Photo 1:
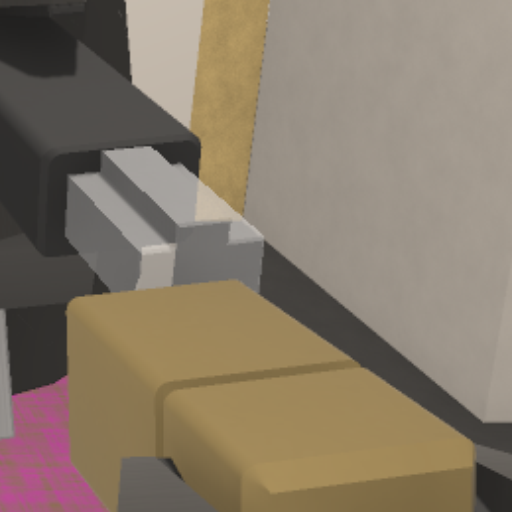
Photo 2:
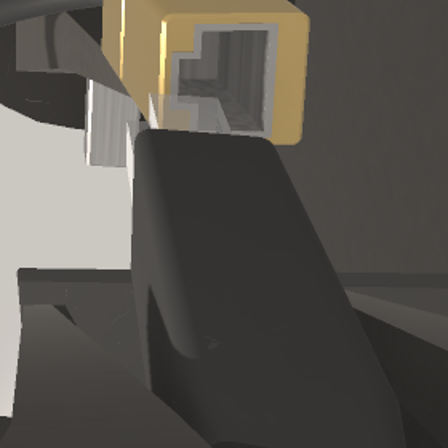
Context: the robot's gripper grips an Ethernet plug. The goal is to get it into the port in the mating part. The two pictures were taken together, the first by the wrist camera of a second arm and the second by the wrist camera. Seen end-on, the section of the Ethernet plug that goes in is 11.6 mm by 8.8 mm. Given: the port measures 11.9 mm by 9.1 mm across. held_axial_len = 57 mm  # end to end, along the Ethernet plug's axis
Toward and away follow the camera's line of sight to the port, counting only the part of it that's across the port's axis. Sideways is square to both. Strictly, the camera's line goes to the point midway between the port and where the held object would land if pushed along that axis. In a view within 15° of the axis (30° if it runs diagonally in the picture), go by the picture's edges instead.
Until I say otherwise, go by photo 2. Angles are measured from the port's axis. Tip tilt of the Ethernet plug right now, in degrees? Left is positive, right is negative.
-10°
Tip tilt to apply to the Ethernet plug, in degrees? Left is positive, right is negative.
+10°
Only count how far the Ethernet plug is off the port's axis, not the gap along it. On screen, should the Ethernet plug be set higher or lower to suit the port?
higher
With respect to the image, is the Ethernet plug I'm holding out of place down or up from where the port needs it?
down
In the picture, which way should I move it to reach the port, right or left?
right
